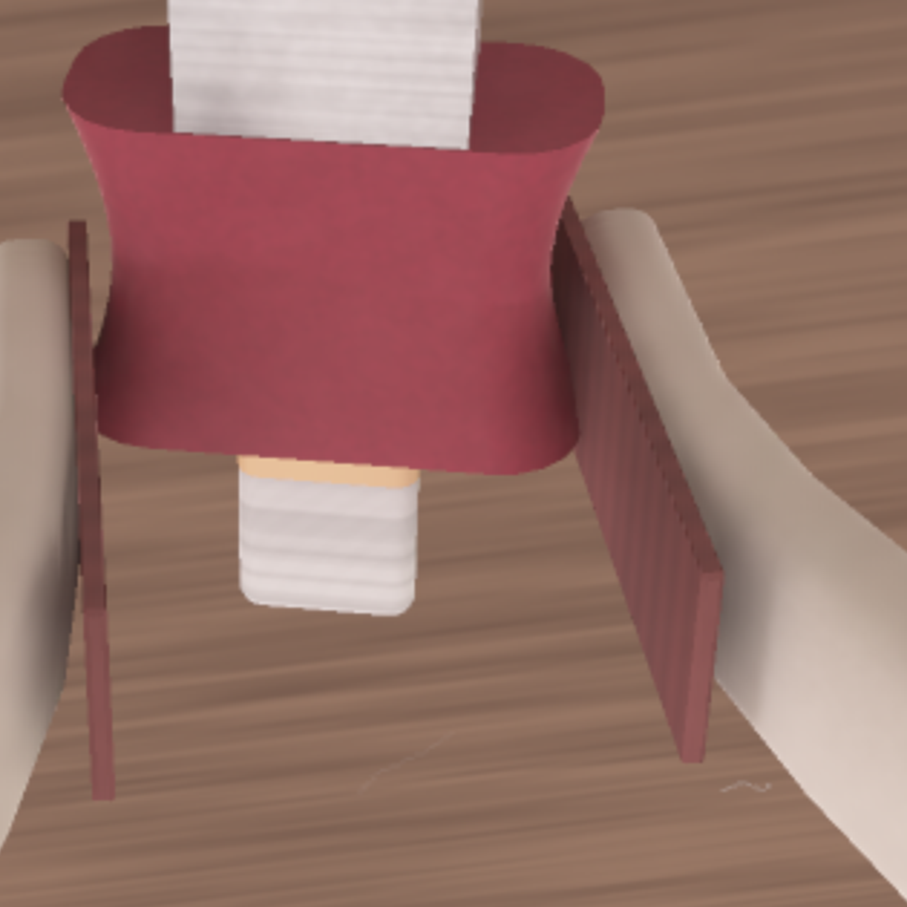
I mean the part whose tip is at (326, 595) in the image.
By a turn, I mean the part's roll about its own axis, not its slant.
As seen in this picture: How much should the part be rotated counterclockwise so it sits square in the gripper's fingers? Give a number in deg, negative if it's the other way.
13

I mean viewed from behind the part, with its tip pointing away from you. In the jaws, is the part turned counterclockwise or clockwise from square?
Clockwise

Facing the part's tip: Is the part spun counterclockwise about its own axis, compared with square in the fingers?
Yes

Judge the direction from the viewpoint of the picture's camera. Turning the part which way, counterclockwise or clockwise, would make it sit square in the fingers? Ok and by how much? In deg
Counterclockwise, 13°
